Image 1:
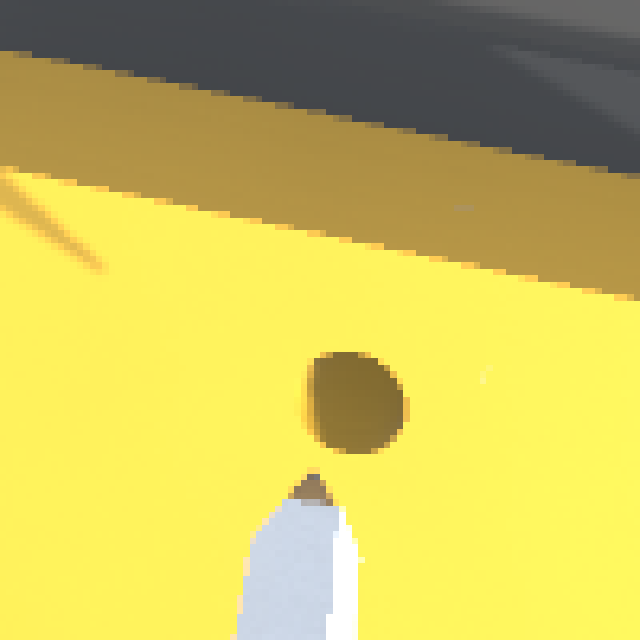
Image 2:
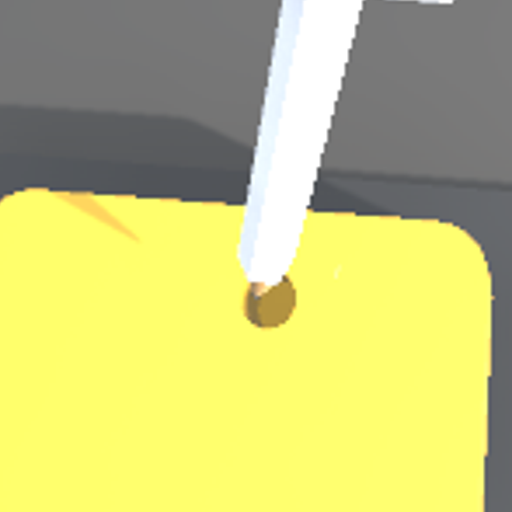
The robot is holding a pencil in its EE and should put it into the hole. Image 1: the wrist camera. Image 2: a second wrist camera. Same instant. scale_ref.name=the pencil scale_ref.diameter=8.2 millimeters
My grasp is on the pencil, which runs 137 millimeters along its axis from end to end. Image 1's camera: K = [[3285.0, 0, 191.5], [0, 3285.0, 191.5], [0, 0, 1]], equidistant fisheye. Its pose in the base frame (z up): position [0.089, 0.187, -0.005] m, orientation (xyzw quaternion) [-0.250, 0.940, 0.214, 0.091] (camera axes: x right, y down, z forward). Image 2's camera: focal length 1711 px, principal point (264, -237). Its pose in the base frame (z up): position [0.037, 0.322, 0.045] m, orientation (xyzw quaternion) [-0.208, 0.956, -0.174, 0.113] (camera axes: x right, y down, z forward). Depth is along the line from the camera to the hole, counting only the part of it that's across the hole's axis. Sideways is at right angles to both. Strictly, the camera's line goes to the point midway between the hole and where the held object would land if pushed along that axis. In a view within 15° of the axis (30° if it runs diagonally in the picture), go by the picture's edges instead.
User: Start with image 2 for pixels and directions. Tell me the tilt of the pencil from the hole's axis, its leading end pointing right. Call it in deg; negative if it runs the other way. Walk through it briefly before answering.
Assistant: Leading end at (256, 296)
50 mm back along its center line: (280, 187)
If it were straight, that would be at (200, 260)
The difference has a component of 77.9 px right
At about 7.52 px/mm, that's 77.9 / 7.52 = 10.4 mm
Its rear end leans asin(10.4 / 50) = 12° that way, so its leading end points left
Final answer: -12
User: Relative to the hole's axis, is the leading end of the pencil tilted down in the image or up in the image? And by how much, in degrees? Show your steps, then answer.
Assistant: Leading end at (256, 296)
50 mm back along its center line: (280, 187)
If it were straight, that would be at (200, 260)
The difference has a component of 72.7 px up in the image
At about 7.82 px/mm, that's 72.7 / 7.82 = 9.3 mm
Its rear end leans asin(9.3 / 50) = 11° that way, so its leading end points down in the image
Final answer: Down, 11 deg
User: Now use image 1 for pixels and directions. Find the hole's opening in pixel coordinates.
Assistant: (350, 403)
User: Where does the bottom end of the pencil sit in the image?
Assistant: (313, 475)
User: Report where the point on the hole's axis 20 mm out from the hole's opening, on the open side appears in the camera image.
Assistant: (290, 510)
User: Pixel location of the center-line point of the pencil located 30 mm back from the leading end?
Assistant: (300, 592)
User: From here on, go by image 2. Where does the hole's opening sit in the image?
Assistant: (267, 298)
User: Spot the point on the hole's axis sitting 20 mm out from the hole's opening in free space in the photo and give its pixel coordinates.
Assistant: (249, 286)
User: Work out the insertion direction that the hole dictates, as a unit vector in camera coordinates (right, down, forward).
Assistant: [0.14, 0.38, 0.91]
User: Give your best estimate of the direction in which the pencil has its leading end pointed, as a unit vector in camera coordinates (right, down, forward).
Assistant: [-0.07, 0.55, 0.83]
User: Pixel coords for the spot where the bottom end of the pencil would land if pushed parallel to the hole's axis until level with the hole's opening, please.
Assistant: (267, 303)
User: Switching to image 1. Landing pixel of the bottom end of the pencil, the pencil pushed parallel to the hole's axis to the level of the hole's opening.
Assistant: (349, 411)
